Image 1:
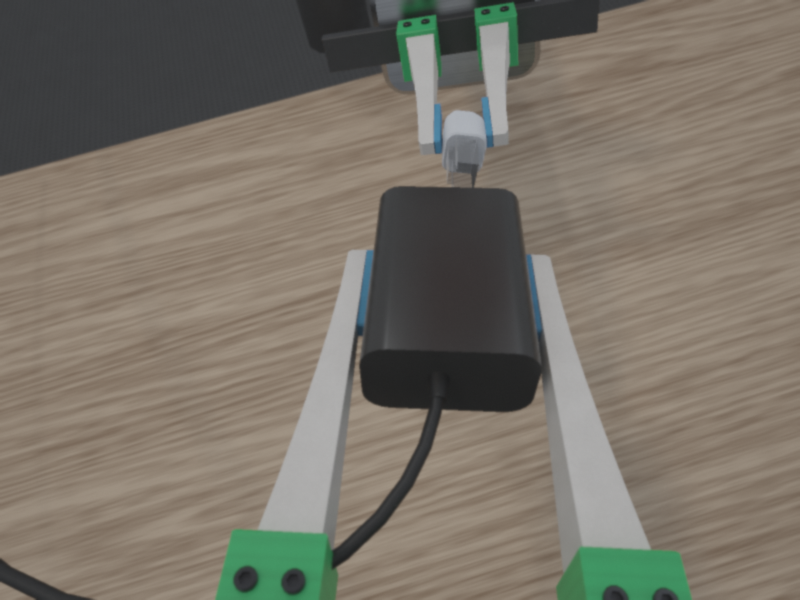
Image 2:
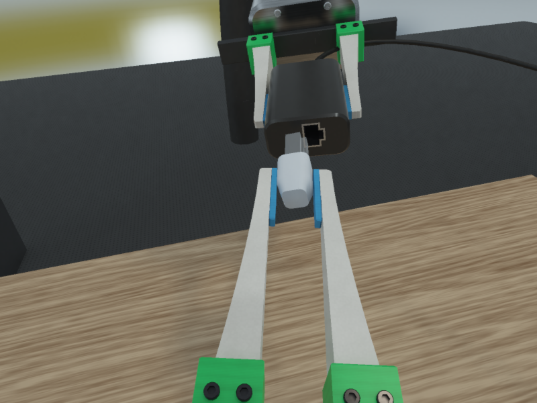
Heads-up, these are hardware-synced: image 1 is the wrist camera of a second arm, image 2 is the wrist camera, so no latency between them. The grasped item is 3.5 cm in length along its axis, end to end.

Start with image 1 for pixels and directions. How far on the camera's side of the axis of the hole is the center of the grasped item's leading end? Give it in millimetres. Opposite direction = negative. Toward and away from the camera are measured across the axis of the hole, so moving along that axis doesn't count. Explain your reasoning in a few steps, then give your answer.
Image 1: tip at x=465, y=179, hole at x=440, y=212
Image 2: tip at x=295, y=142, hole at x=311, y=135
Let g be the gap along the axis, d the offset away from image 1's camera, and s the offset to the right in image 1
s ≈ 7.7 mm
In image 1 it looks 10.3 mm out along the axis: 0.63 g - 0.78 d + 0.03 s = 10.3
In image 2 it looks 3.0 mm out along the axis: 0.56 g + 0.83 d - 0.01 s = 3.0
Solving: g = 11.2 mm, d = -3.9 mm
Answer: 3.9

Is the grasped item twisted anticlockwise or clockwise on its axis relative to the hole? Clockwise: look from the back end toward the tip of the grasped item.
Anticlockwise

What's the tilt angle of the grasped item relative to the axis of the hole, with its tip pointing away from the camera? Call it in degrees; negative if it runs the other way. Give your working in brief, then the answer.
Tip at x=465, y=179
30 mm back along its center line: x=462, y=132
If it were straight, that would be at x=463, y=127
The difference has a component of 5.1 px further from the camera
At about 2.58 px/mm, that's 5.1 / 2.58 = 2.0 mm
Its back end leans asin(2.0 / 30) = 4° that way, so its tip points nearer to the camera
Answer: -4

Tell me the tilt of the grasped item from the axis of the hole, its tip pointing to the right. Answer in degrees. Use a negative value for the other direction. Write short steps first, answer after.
Tip at x=465, y=179
30 mm back along its center line: x=462, y=132
If it were straight, that would be at x=463, y=127
The difference has a component of 0.5 px to the left
At about 2.92 px/mm, that's 0.5 / 2.92 = 0.2 mm
Its back end leans asin(0.2 / 30) = 0° that way
Answer: 0
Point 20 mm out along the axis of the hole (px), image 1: x=440, y=173
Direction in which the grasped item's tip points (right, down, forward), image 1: [-0.05, 0.69, -0.72]
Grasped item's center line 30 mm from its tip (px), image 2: x=295, y=189
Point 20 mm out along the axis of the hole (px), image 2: x=312, y=160
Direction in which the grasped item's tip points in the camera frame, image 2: [0.05, -0.74, 0.67]
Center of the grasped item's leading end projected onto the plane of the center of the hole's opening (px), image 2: x=295, y=129
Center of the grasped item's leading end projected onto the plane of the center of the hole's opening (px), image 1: x=466, y=201

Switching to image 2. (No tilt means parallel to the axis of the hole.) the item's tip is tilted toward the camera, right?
yes

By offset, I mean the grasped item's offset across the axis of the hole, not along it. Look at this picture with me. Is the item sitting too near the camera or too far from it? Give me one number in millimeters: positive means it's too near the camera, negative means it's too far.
+3.8 mm

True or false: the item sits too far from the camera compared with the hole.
False
